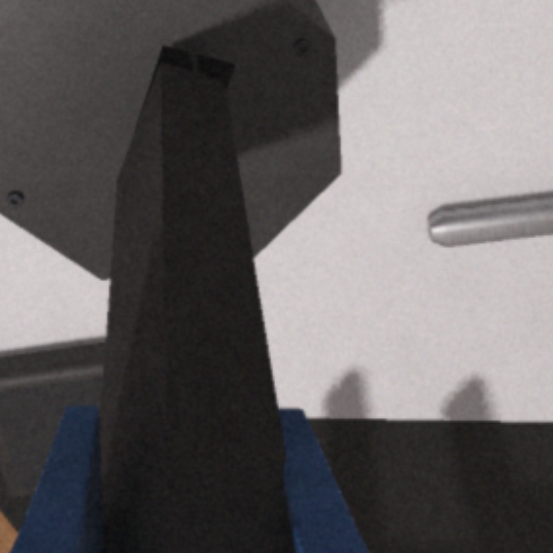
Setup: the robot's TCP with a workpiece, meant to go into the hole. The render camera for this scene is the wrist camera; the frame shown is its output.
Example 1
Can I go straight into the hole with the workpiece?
Not yet. Roll the workpiece 2° counterclockwise, as seen from its tail end. Move the workpiece 2.2 mm right and 1.1 mm away from the camera. Then guide it straight in.
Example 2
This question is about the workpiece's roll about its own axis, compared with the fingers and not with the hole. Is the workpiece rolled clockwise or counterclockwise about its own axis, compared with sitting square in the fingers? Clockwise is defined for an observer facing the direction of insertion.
clockwise
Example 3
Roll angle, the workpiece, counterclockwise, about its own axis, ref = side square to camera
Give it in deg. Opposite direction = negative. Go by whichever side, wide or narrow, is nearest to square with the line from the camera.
-20
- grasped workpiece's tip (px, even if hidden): x=169, y=127
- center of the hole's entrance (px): x=177, y=117
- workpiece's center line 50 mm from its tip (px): x=174, y=275
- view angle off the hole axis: 32°
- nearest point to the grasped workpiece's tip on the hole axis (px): x=179, y=131
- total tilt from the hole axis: 2°
